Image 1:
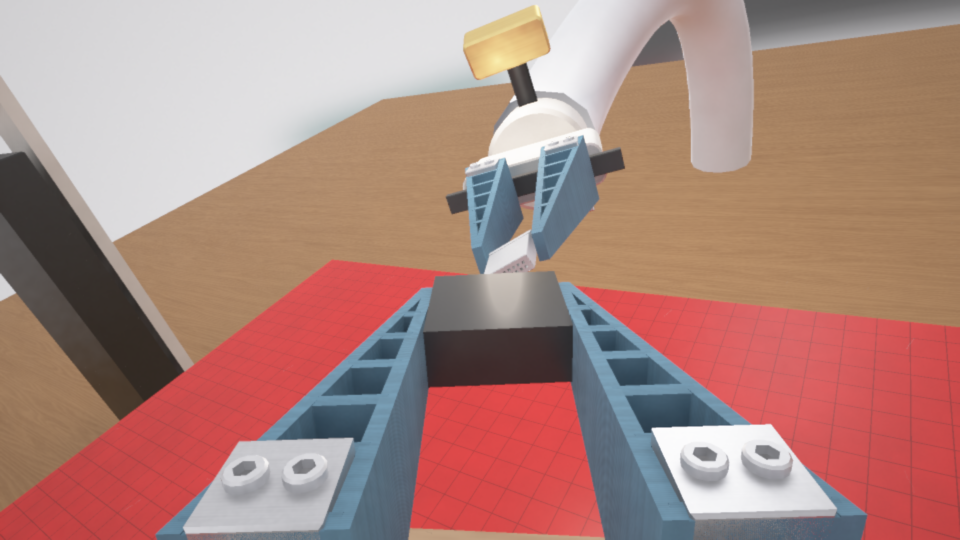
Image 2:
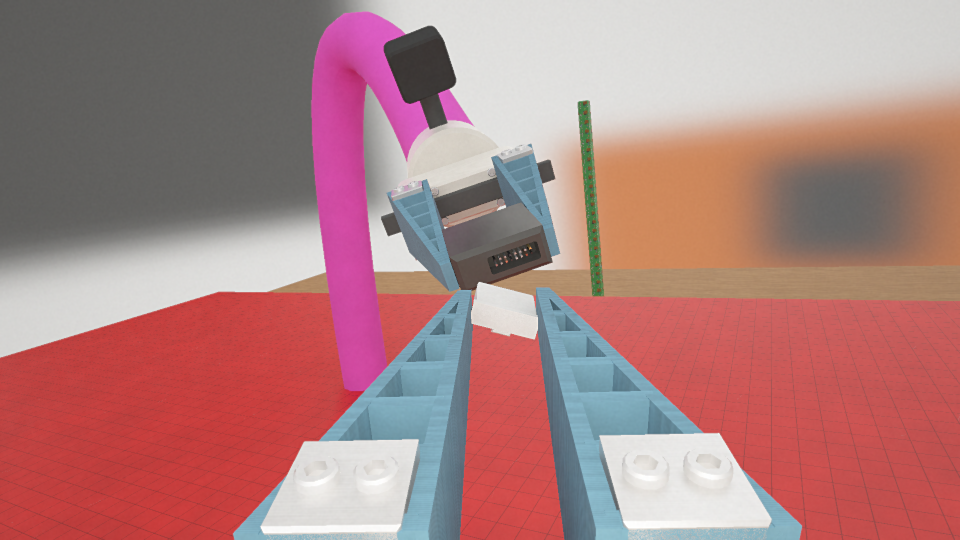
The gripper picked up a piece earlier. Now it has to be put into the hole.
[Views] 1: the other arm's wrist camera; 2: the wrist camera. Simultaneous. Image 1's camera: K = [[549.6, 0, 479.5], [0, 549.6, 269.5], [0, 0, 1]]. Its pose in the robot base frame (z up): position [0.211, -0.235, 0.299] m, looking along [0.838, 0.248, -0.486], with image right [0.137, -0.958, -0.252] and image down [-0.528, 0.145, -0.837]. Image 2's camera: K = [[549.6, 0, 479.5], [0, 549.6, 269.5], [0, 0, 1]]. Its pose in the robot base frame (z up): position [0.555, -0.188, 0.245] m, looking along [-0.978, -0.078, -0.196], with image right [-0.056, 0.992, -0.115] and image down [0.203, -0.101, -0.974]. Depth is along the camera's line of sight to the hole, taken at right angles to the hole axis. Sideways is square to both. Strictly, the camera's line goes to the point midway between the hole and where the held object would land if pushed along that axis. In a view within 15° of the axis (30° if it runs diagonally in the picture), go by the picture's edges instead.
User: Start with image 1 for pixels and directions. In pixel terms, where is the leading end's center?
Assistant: (508, 273)

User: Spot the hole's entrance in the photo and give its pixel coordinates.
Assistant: (481, 295)

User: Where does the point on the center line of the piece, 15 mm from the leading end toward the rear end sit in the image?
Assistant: (512, 255)

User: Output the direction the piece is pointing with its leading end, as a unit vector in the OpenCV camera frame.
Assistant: [-0.14, 0.45, -0.88]

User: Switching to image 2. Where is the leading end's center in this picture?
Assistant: (503, 297)

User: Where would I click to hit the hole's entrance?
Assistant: (514, 257)

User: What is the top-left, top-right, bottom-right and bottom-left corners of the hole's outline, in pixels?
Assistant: (486, 257), (536, 240), (541, 257), (492, 275)

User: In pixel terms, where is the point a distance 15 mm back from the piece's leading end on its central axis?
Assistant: (504, 313)

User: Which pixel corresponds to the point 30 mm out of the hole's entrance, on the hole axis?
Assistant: (533, 287)

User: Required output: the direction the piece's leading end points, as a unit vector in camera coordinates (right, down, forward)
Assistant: [0.03, -0.28, 0.96]

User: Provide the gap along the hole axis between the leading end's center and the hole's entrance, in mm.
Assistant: 25

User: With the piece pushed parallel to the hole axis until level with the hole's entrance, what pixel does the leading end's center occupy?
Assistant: (491, 272)

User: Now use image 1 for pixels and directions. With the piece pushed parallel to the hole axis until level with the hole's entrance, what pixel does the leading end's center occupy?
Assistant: (512, 301)

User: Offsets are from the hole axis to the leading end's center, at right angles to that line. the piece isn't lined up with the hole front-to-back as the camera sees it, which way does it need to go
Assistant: forward, toward the camera

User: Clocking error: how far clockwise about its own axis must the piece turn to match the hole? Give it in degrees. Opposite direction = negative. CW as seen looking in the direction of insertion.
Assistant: -32

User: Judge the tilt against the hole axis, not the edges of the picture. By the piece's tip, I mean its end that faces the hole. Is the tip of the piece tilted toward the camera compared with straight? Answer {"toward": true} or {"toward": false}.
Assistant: {"toward": false}

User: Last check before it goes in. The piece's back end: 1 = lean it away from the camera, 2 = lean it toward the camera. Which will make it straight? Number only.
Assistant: 1

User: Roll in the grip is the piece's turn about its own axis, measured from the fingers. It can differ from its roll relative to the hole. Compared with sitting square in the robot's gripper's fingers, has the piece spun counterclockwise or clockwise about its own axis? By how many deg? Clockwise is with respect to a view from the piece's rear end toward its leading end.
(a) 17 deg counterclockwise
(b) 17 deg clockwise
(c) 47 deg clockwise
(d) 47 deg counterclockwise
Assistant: b

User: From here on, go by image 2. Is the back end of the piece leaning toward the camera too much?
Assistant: Yes

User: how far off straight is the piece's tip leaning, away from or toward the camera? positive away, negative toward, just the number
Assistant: +8°

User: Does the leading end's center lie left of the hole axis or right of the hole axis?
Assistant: left

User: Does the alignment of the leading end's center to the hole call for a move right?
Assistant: yes
